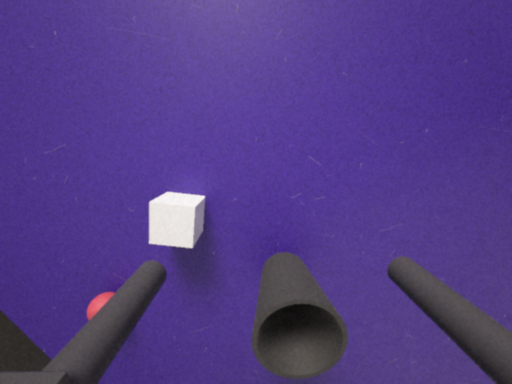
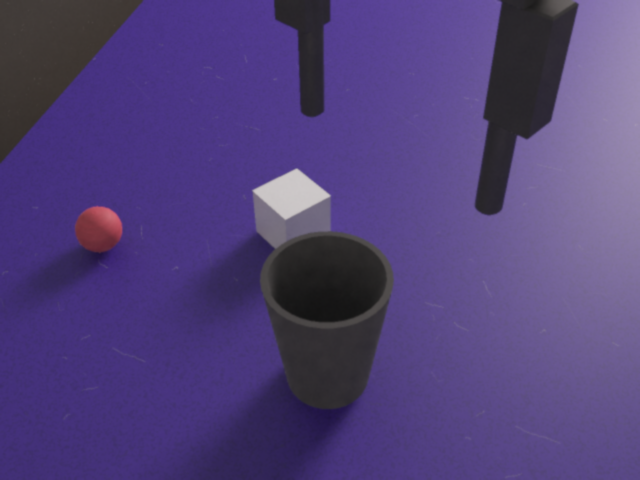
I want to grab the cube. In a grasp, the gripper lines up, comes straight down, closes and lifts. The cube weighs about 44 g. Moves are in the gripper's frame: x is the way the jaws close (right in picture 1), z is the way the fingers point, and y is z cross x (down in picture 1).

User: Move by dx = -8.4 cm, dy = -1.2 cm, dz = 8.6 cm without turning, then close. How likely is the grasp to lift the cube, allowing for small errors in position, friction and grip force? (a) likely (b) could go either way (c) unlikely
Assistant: a

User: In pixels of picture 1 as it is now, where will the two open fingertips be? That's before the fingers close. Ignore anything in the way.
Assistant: (110, 204) and (235, 202)

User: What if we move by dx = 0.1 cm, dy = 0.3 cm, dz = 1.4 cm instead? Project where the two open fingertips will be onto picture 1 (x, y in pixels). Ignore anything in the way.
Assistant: (179, 261) and (372, 258)

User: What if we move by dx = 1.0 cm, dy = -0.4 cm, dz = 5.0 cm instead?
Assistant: (208, 226) and (359, 224)

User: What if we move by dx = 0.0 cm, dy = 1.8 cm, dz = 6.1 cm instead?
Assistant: (200, 247) and (337, 245)

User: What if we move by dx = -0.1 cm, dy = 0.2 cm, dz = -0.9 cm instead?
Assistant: (158, 286) and (393, 282)

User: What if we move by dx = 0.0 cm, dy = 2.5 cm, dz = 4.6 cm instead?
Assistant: (196, 264) and (344, 262)

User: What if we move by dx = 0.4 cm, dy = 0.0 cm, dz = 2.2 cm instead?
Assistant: (189, 250) and (371, 247)

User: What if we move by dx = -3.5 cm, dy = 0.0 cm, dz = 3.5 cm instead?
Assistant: (136, 242) and (302, 239)
